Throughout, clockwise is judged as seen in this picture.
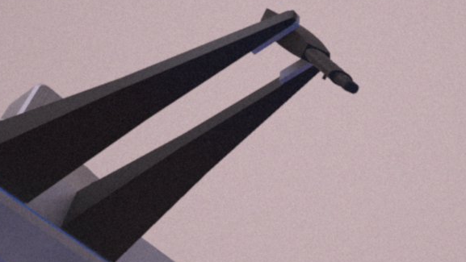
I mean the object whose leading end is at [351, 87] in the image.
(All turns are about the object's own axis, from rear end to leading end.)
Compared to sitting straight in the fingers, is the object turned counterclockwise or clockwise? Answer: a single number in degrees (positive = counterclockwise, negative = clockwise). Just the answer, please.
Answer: 21
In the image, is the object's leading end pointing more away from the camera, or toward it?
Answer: Toward
